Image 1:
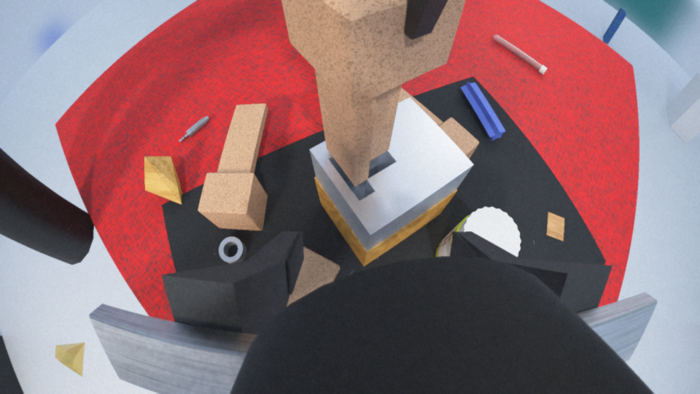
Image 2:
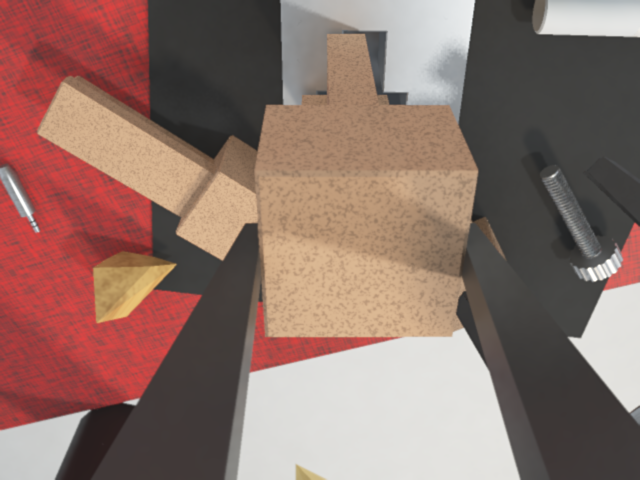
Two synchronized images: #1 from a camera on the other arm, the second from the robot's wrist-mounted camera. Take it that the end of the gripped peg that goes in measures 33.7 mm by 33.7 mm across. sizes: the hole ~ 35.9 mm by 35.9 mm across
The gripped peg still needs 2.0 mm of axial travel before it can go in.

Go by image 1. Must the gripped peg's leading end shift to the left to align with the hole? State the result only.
No

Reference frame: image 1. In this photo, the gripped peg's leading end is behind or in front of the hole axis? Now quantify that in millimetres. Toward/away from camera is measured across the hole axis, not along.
Behind, 6.3 mm

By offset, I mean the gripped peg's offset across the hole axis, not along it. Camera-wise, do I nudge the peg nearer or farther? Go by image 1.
nearer

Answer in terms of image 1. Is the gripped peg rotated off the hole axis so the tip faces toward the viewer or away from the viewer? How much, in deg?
Away, 2°
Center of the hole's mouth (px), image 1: [366, 165]
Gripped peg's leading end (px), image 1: [361, 155]
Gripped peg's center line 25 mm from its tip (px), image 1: [363, 133]
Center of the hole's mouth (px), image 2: [362, 77]
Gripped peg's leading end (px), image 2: [344, 76]
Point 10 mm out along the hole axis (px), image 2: [363, 86]
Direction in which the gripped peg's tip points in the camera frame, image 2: [0.00, -0.56, 0.83]
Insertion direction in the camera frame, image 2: [0.02, -0.54, 0.84]
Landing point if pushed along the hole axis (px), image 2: [344, 74]
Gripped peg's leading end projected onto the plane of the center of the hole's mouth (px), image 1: [361, 156]

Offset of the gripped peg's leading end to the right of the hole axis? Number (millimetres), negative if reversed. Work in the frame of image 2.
-7.0
